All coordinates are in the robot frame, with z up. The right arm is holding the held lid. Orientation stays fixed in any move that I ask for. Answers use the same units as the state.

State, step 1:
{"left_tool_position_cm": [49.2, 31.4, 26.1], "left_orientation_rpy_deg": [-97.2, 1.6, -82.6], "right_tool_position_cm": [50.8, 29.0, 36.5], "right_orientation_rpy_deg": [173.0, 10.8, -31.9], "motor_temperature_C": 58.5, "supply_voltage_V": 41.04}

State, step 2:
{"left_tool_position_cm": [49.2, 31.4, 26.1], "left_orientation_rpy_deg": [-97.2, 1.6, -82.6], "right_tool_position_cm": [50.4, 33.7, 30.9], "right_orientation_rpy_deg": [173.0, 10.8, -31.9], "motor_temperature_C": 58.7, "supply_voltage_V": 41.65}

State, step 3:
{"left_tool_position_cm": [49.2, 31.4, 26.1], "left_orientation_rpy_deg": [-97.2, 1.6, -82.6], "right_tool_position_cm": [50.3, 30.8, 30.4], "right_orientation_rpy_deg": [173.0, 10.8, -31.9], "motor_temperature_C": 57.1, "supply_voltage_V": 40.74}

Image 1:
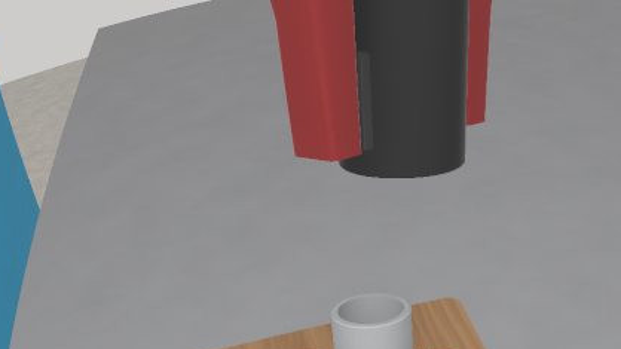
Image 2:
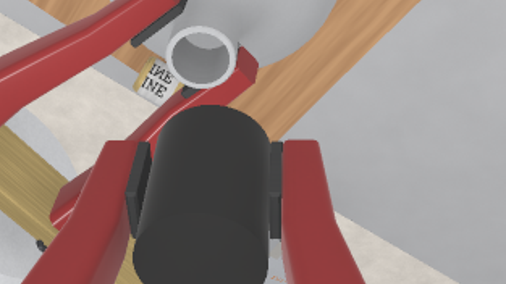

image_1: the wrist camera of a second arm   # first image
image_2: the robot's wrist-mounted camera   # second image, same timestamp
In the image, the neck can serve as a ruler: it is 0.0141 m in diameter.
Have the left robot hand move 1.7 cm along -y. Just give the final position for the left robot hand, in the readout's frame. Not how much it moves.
[49.2, 29.7, 26.1]
